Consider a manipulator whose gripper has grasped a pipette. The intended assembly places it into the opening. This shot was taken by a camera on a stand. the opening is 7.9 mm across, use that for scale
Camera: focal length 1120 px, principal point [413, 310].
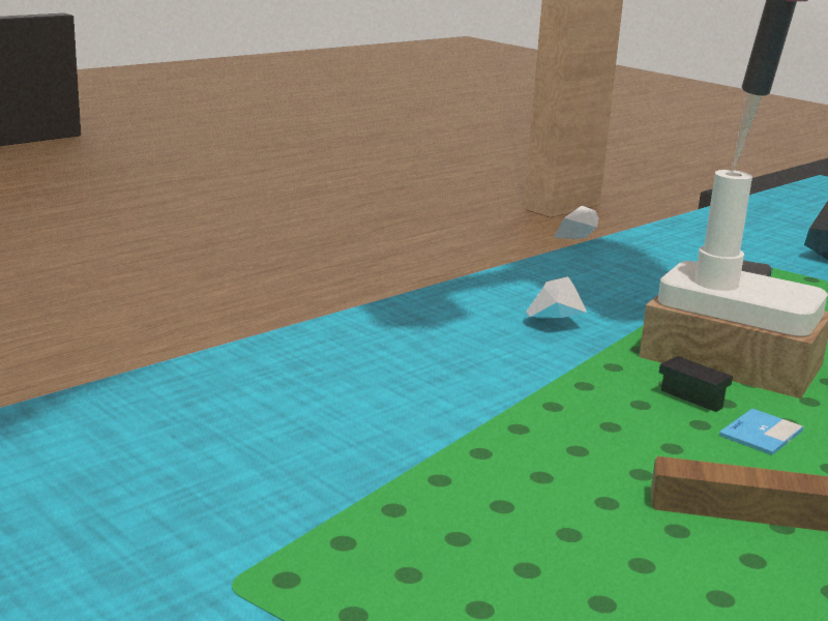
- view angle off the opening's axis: 77 degrees
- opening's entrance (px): [733, 174]
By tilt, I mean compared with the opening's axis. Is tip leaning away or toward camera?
away
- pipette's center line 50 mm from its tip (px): [763, 64]
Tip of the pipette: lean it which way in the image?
Right
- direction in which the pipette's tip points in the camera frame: [-0.15, 0.89, 0.43]
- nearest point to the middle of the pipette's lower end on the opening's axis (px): [734, 171]
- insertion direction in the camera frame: [-0.05, 0.93, 0.37]
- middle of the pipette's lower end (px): [732, 168]
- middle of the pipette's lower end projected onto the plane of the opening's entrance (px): [732, 171]
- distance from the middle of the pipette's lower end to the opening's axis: 4.7 mm
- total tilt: 7 degrees
